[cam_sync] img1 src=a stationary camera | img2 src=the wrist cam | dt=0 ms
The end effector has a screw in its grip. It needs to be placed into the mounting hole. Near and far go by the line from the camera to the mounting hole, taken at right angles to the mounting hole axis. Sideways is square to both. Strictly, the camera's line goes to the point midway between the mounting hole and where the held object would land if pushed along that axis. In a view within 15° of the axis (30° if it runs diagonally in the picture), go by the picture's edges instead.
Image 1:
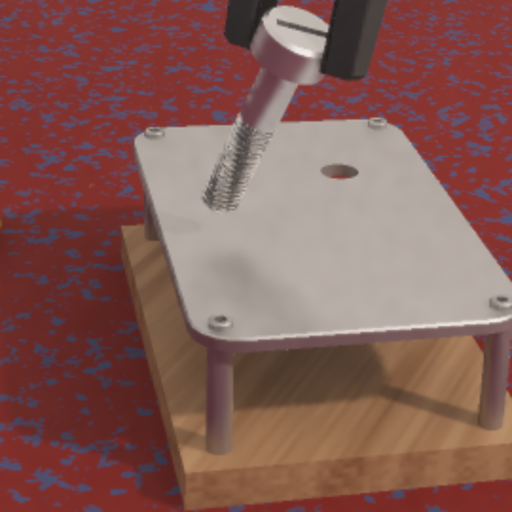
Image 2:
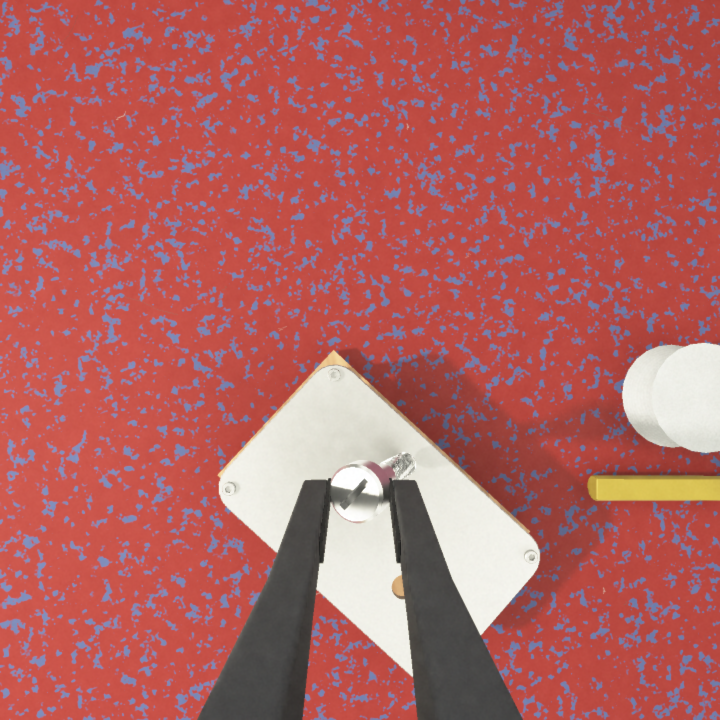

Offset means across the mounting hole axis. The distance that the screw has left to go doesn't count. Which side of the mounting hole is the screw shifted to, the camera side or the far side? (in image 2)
The camera side, 41 mm.

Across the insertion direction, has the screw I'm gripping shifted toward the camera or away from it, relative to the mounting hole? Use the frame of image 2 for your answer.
It has shifted toward the camera.

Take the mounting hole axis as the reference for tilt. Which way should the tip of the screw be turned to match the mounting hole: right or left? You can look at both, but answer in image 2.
Left

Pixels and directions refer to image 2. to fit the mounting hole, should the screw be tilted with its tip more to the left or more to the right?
left
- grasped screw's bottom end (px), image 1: [218, 201]
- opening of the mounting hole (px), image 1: [339, 171]
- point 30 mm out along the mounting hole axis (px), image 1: [345, 43]
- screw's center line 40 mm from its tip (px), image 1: [293, 46]
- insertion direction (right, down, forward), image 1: [-0.05, 0.91, 0.41]
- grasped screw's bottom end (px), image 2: [405, 463]
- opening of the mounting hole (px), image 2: [403, 587]
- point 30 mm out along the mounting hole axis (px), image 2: [417, 631]
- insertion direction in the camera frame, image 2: [-0.05, 0.04, 1.00]
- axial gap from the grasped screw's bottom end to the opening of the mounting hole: 8 mm
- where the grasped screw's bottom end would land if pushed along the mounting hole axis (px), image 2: [402, 460]
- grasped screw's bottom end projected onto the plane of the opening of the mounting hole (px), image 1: [218, 236]
